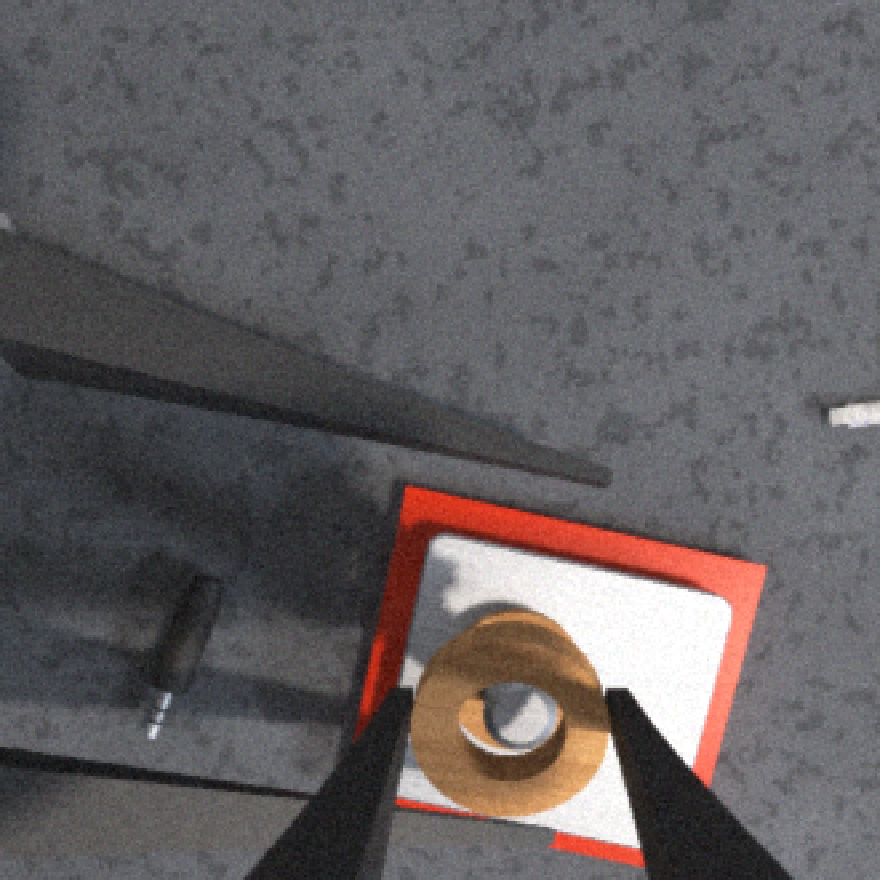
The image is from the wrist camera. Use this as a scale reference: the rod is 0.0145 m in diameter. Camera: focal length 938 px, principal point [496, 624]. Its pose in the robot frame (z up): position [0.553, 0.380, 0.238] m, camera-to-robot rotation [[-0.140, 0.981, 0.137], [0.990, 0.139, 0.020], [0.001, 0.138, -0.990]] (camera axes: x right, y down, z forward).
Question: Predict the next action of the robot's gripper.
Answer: Swing the gripped ring's rear end 15 deg toward the top of the picture, pivoting on its leading end. Move the gripped ring 2.5 mm to the right and 6.8 mm toward the bottom of the picture. Then guide it straight on.

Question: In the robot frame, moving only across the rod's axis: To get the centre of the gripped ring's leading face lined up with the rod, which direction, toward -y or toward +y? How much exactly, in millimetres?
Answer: 3.4 mm +y

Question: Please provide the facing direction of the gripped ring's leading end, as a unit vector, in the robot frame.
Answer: [-0.25, -0.04, -0.97]

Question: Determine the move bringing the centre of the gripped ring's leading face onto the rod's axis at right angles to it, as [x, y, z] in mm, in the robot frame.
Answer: [6.3, 3.4, 0.0]

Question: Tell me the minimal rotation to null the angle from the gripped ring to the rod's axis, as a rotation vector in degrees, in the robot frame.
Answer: [2, -14, 0]

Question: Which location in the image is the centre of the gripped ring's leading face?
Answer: [509, 708]

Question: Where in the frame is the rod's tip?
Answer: [520, 716]

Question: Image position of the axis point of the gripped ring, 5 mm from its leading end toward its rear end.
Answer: [509, 722]

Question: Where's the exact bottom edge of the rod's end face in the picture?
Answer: [520, 743]

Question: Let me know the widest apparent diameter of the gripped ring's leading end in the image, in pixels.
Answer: 189

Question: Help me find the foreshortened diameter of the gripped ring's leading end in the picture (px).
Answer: 168

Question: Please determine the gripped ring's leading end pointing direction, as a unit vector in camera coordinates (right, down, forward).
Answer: [0.00, -0.38, 0.92]

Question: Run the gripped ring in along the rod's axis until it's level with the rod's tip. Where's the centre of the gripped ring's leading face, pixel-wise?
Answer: [507, 681]
